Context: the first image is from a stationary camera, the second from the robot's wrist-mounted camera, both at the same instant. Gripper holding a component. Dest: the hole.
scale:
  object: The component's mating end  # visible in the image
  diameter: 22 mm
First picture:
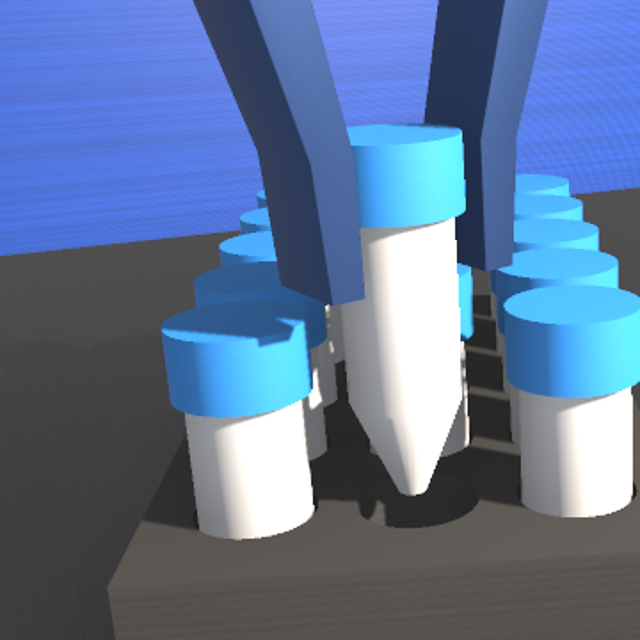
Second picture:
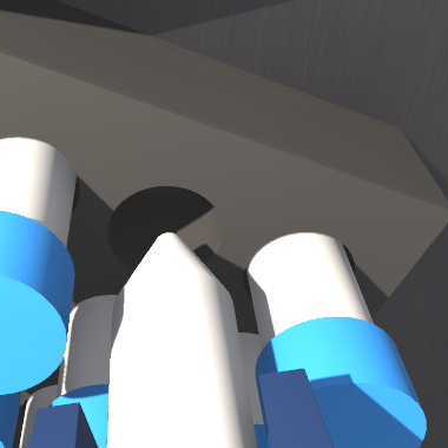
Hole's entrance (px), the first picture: [418, 500]
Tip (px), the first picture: [412, 489]
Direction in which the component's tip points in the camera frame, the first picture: [0.03, 0.95, 0.32]
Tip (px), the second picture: [169, 243]
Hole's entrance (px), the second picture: [165, 233]
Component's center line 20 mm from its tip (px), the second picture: [173, 314]
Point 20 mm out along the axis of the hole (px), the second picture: [168, 302]
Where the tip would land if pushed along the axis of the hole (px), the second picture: [168, 236]
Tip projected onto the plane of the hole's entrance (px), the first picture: [413, 499]
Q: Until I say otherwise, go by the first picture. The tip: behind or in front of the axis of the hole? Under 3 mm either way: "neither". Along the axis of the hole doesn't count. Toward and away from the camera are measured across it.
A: neither
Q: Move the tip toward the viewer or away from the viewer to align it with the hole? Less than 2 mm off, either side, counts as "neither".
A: neither
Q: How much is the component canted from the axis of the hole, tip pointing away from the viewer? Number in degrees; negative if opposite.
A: 0
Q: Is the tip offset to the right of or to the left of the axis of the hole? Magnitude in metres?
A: 0.0009 m left
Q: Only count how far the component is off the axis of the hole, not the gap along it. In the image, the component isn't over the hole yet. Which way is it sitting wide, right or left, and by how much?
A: Left, 0.9 mm
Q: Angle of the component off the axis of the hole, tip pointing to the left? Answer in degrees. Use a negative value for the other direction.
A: 0
